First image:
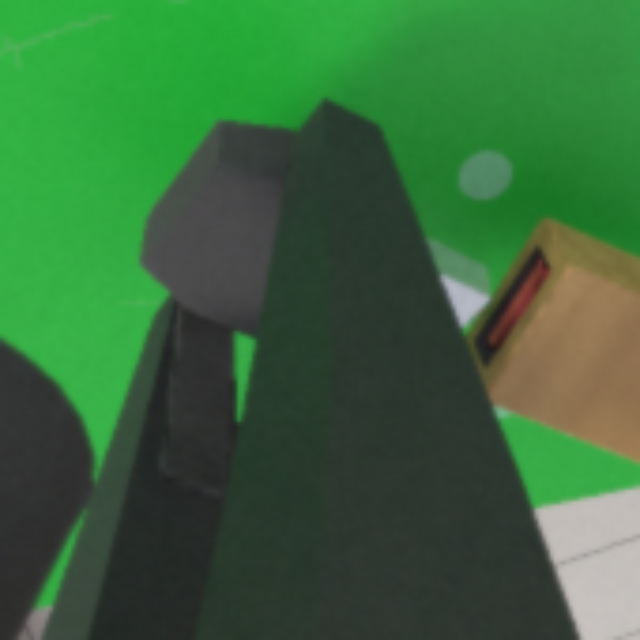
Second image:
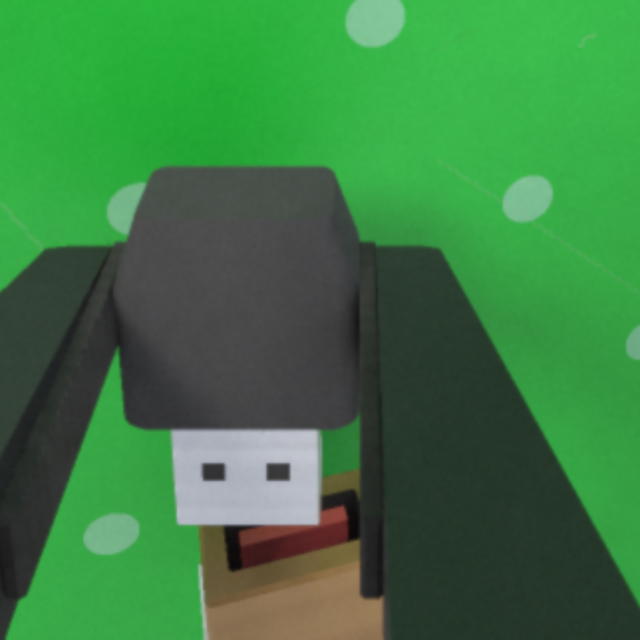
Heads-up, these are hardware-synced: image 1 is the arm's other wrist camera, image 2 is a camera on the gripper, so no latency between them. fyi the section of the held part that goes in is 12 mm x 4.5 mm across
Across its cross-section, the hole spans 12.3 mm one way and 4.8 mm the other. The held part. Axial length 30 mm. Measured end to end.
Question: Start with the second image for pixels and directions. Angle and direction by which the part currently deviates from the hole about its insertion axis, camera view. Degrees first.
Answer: 14.2° clockwise
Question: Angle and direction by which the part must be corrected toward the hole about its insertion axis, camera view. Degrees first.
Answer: 14.2° counterclockwise
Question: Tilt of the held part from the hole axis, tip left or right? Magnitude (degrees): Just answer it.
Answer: 1.0° left
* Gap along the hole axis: 4.4 mm
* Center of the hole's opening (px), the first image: (511, 306)
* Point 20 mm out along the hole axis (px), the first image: (335, 232)
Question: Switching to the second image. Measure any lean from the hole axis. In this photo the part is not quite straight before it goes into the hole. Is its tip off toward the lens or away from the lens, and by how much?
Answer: Toward the lens, 3.2°
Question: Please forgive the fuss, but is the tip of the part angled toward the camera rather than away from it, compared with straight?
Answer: Yes
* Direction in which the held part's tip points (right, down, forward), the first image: [0.85, 0.45, 0.26]
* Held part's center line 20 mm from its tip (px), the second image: (243, 304)
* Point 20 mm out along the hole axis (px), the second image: (287, 349)
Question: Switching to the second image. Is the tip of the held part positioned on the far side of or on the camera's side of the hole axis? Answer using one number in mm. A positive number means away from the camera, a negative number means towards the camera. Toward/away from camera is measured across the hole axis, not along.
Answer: -0.4
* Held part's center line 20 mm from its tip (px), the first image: (276, 237)
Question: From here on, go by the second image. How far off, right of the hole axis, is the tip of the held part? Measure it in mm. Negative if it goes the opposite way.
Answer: -3.6
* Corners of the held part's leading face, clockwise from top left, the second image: (186, 479), (322, 479), (320, 526), (176, 526)
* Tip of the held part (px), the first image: (454, 321)
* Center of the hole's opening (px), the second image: (295, 528)
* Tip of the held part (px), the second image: (251, 502)
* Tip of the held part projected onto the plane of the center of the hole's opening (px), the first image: (492, 336)
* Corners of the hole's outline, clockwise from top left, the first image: (537, 243), (552, 270), (485, 371), (472, 341)
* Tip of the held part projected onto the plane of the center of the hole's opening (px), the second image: (253, 539)
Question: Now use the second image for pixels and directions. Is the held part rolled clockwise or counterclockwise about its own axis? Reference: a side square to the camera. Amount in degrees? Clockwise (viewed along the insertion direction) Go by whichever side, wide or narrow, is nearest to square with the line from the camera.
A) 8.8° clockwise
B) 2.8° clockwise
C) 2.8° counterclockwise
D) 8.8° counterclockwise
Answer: A
